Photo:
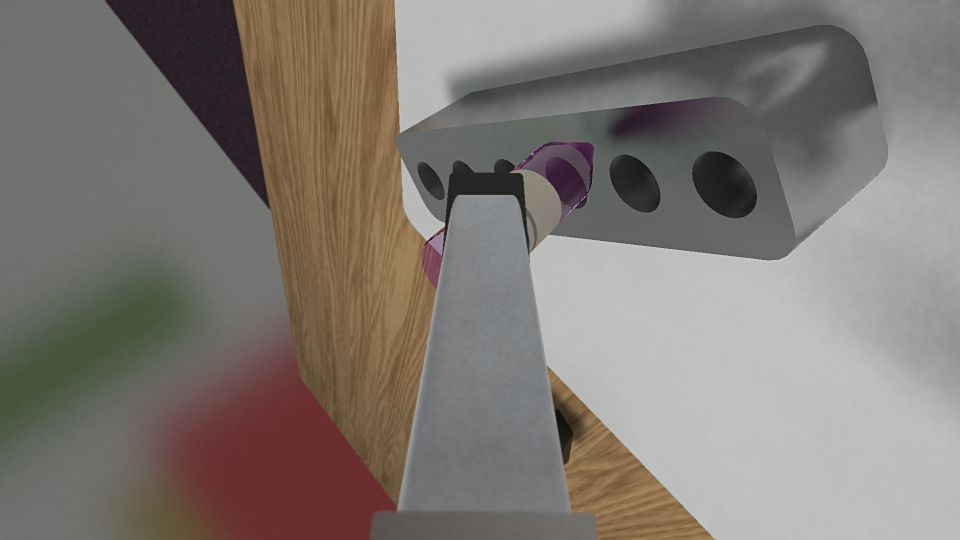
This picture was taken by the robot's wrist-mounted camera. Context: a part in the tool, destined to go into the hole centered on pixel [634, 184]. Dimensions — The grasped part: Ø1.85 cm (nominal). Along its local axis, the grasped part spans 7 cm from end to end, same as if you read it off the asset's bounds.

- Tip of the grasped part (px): [587, 149]
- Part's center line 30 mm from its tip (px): [538, 194]
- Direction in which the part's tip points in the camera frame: [0.53, -0.51, 0.68]
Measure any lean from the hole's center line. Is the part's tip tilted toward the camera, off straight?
No.
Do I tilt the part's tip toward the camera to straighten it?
Yes.
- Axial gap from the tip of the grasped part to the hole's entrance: 5.1 mm
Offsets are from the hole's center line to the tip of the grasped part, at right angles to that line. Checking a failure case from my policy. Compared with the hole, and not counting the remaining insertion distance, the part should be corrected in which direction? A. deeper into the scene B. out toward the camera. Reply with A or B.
B
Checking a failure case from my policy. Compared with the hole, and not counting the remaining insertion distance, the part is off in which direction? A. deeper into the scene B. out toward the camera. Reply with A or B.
A
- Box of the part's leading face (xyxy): [580, 142, 594, 156]
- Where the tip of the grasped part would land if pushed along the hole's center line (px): [599, 141]
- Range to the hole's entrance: 21.8 cm
